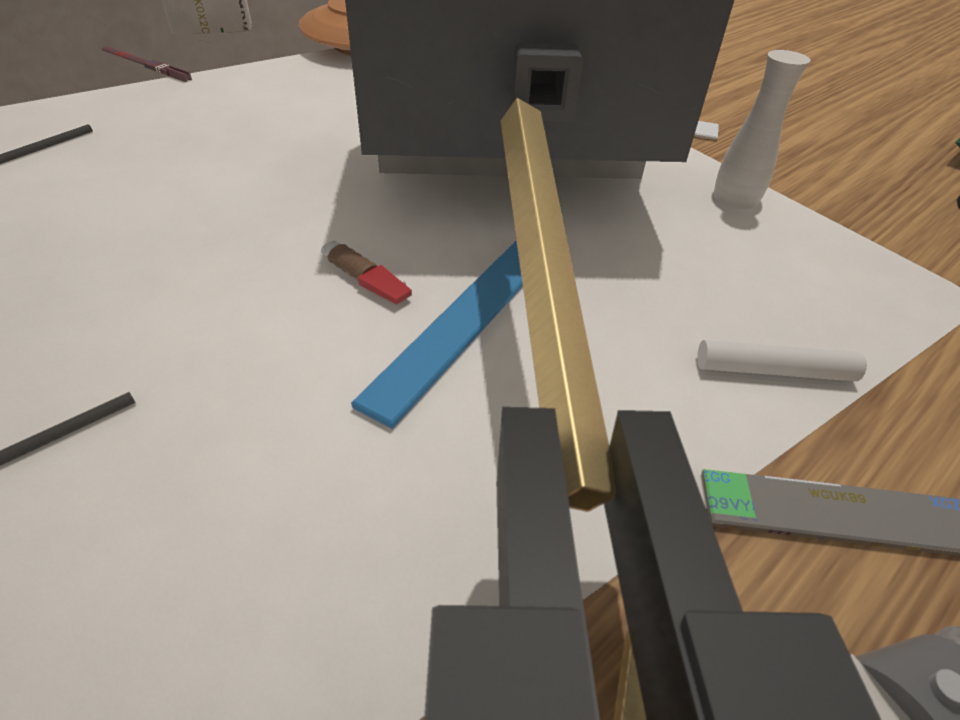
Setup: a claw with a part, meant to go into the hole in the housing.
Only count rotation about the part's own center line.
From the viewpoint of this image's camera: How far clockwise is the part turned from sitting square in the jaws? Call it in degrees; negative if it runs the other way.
30.2

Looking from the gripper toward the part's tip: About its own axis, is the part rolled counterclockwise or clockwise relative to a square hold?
Clockwise

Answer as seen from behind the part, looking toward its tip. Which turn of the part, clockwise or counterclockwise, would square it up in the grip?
Counterclockwise

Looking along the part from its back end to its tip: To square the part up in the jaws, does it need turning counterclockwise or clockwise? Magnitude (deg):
30.2° counterclockwise
